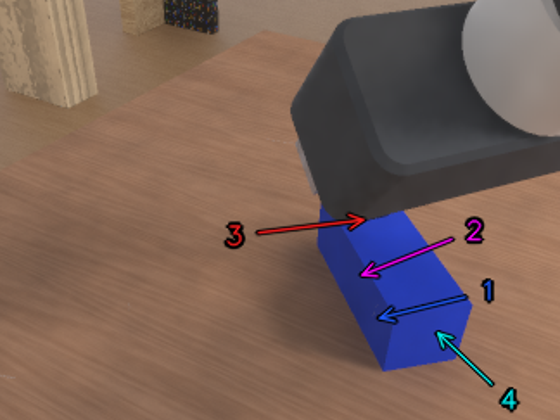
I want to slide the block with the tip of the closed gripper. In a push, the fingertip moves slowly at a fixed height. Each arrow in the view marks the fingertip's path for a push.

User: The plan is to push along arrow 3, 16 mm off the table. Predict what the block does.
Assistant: It slides, and turns clockwise by about 40° (seen from above).
